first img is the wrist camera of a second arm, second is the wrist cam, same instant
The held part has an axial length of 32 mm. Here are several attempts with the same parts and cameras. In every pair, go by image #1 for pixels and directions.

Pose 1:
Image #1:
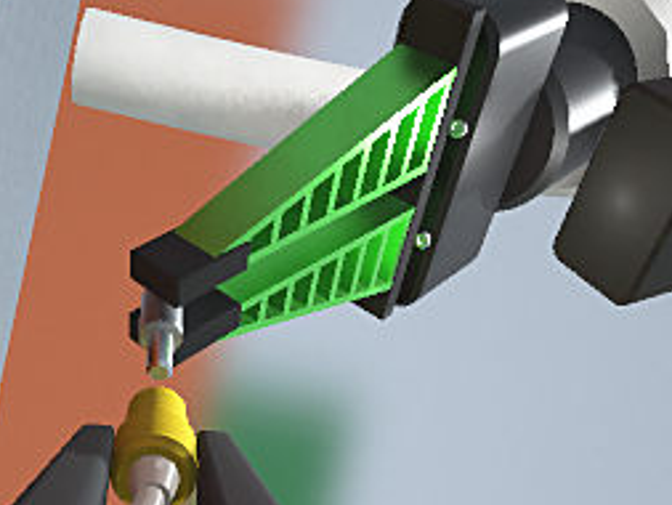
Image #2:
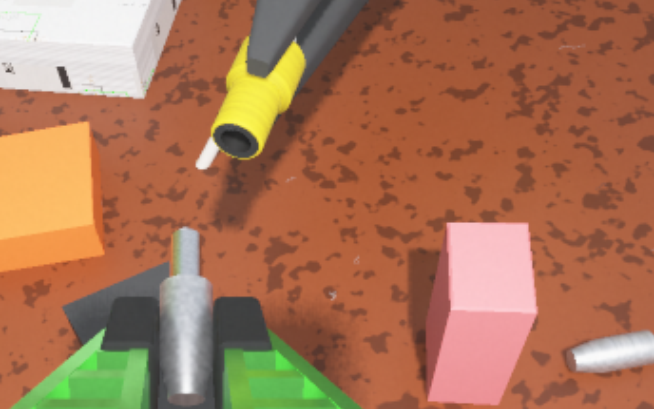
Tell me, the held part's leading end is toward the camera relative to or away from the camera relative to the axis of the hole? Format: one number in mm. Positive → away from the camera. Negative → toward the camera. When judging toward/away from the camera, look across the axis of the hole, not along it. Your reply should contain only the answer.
1.4

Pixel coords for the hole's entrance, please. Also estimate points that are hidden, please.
(156, 413)

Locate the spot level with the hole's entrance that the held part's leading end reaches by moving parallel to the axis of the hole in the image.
(156, 420)

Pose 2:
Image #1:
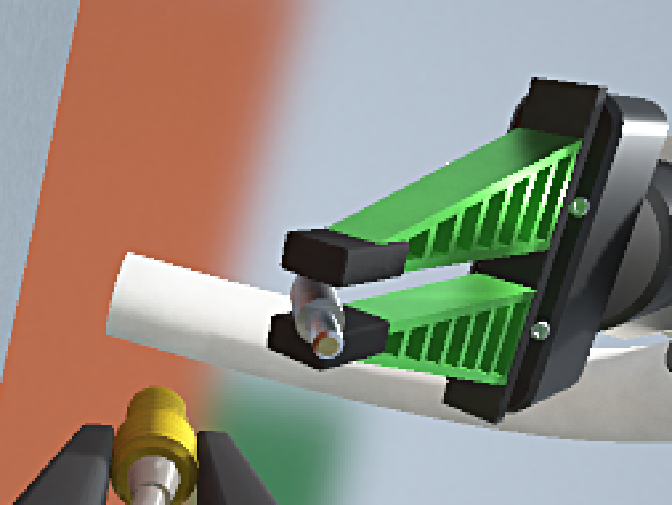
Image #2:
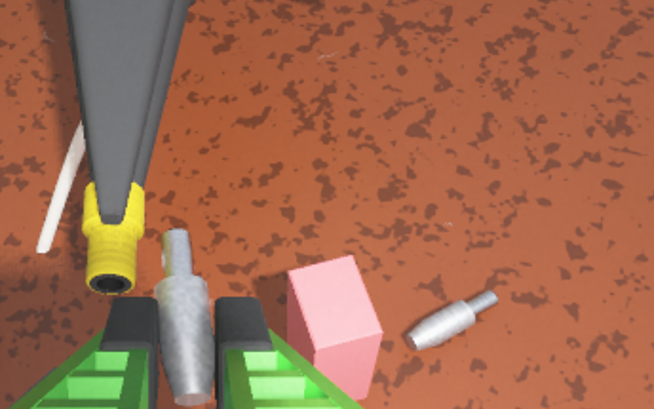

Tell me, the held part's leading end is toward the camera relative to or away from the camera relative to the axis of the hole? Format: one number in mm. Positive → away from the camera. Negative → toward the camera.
-4.2

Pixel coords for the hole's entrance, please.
(156, 413)

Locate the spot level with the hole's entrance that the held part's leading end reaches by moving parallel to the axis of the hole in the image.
(333, 357)

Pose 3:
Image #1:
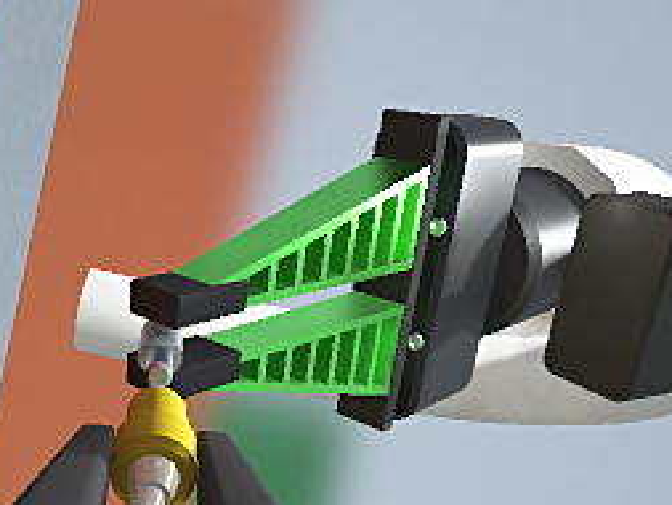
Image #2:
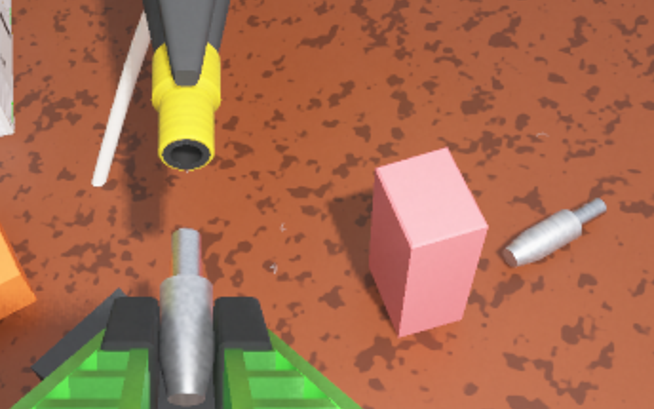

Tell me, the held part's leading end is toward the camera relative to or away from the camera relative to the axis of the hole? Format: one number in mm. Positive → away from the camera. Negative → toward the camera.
0.0

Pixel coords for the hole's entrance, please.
(156, 413)

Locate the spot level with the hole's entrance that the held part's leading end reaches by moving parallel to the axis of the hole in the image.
(156, 413)

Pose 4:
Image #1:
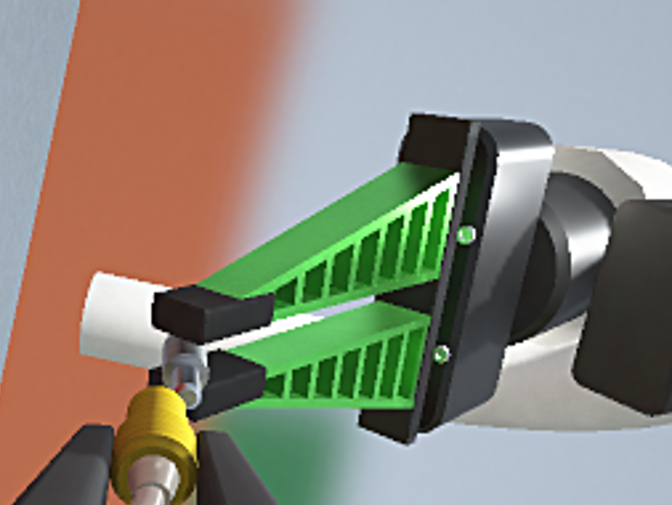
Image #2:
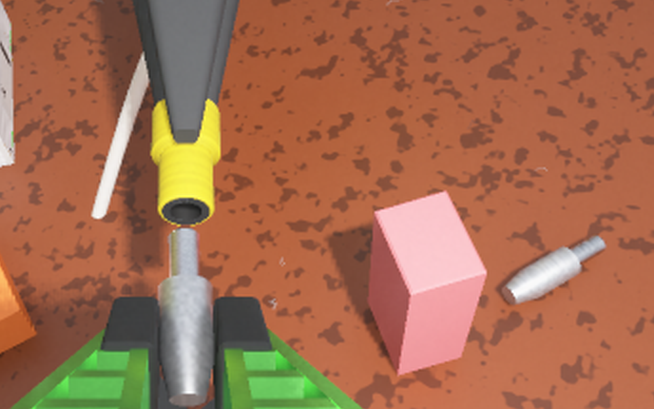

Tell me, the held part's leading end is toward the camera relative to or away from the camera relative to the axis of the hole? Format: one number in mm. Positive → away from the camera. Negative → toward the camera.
0.6

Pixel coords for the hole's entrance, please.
(156, 413)

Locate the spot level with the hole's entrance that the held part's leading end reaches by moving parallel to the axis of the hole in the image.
(187, 416)

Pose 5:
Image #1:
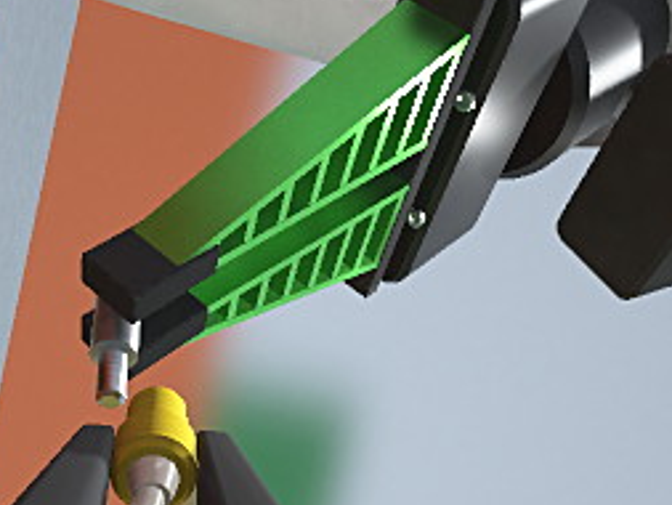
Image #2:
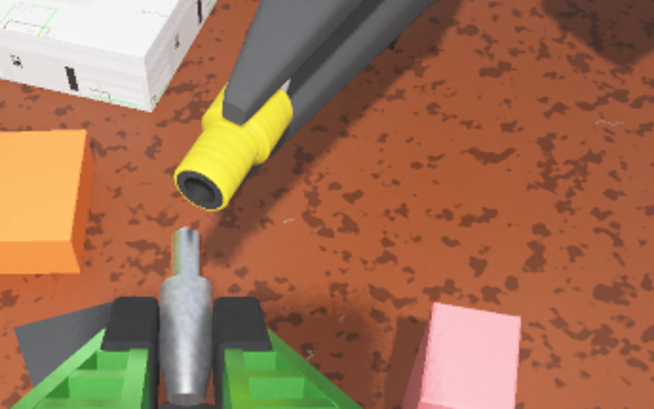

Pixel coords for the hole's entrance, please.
(156, 413)

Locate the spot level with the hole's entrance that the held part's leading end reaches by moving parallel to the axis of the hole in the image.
(108, 410)
